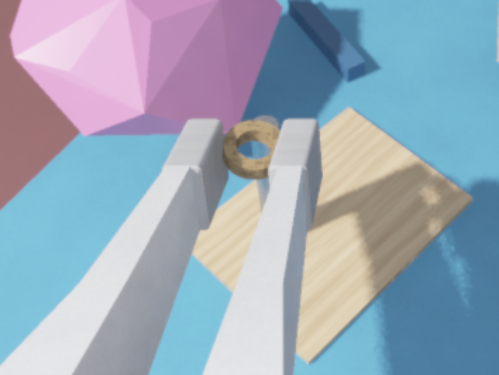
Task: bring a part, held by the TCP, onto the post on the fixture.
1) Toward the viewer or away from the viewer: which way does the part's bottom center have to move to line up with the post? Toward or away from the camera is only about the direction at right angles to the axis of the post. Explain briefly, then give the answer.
Bottom at (253, 155), post at (263, 126)
Gap along the axis ≈ 2.7 mm
Pushed straight on, it lands at (254, 161)
Its miss has a component of 33.8 px toward the viewer
Scale that way ≈ 2.97 px/mm
Offset = 33.8 / 2.97 = 11.4 mm
So: away
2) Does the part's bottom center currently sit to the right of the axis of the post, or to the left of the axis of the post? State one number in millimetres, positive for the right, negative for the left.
-3.5
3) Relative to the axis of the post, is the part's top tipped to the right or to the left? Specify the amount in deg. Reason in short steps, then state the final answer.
Bottom at (253, 155)
10 mm back along its center line: (256, 131)
If it were straight, that would be at (250, 130)
The difference has a component of 5.7 px to the right
At about 4.15 px/mm, that's 5.7 / 4.15 = 1.4 mm
Its top leans asin(1.4 / 10) = 8° that way, so its bottom points to the left
So: right, 8 degrees
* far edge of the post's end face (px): (262, 115)
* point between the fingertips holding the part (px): (256, 149)
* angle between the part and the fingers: 72 degrees
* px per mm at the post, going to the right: 3.8
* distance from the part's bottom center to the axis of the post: 11.9 mm
